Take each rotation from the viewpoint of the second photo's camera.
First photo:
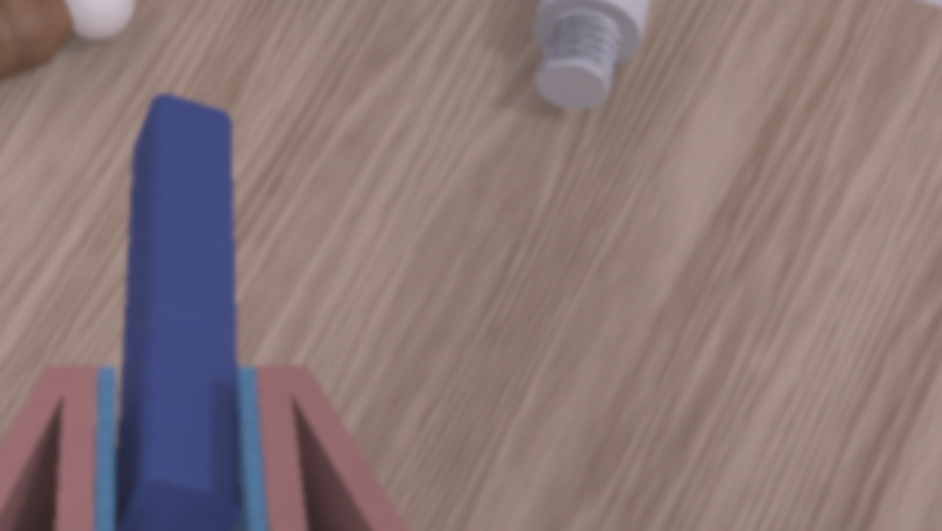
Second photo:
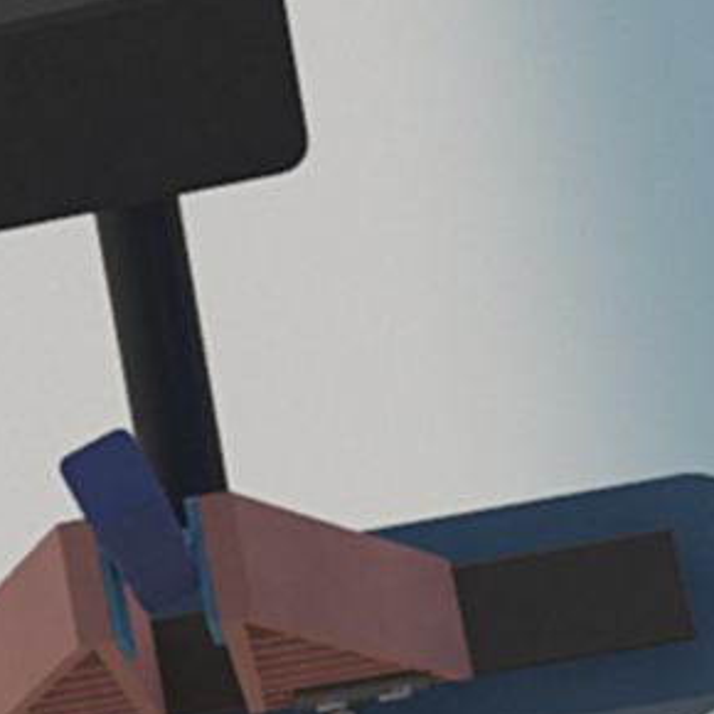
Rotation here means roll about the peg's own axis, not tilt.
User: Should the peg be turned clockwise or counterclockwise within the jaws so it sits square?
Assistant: Clockwise

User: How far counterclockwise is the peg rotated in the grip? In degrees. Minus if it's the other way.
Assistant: 18
